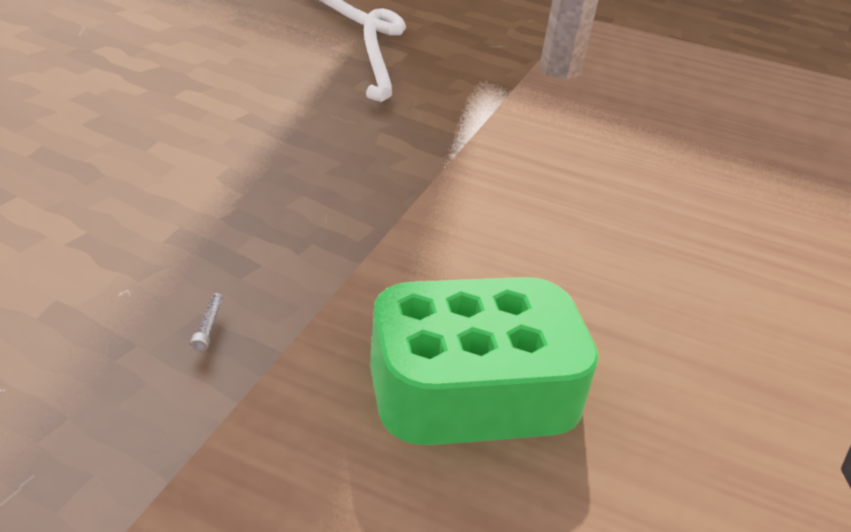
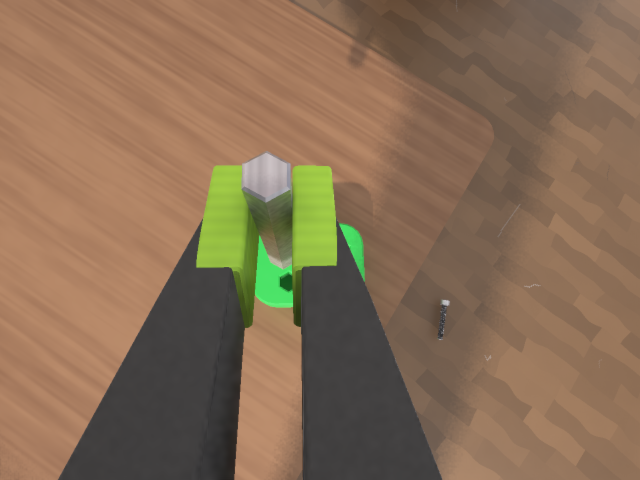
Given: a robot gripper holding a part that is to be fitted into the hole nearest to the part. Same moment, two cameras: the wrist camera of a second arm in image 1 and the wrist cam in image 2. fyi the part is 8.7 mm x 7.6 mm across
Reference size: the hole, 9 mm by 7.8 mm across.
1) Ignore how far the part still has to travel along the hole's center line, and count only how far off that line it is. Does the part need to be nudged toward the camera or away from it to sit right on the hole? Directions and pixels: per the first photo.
Away from it
